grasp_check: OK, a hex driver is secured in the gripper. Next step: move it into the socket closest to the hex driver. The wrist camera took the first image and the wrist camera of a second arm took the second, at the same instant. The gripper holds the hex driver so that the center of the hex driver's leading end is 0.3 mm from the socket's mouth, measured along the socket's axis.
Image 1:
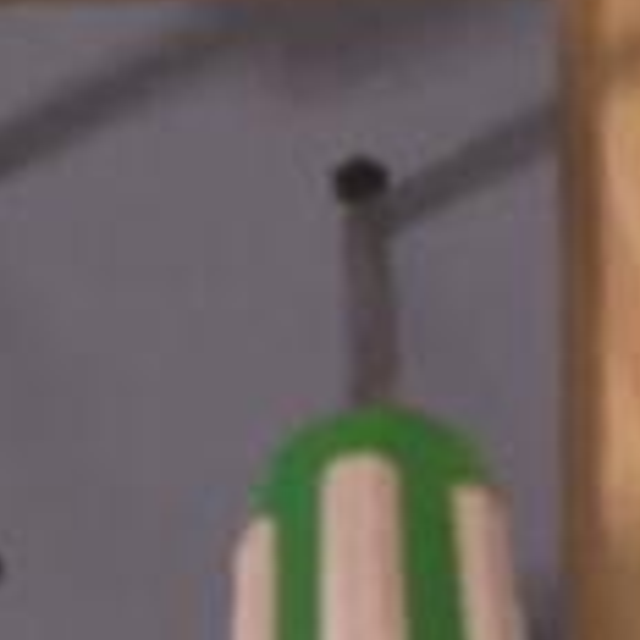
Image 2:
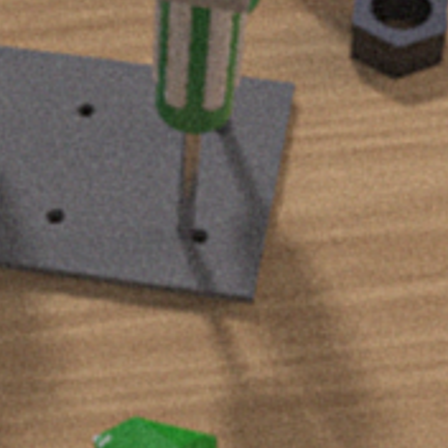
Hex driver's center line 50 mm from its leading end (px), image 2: (197, 63)
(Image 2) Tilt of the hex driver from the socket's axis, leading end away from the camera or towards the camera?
Away
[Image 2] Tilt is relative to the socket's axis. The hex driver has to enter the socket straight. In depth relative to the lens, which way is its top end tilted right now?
Toward the lens
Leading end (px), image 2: (184, 233)
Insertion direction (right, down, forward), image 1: [0.03, -0.58, 0.81]
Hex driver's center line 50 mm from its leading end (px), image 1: (381, 615)
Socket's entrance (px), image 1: (361, 185)
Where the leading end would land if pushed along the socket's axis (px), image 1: (364, 225)
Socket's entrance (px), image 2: (199, 236)
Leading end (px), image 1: (364, 227)
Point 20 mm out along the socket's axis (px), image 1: (346, 338)
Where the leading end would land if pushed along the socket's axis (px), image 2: (184, 234)
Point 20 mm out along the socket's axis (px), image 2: (198, 167)
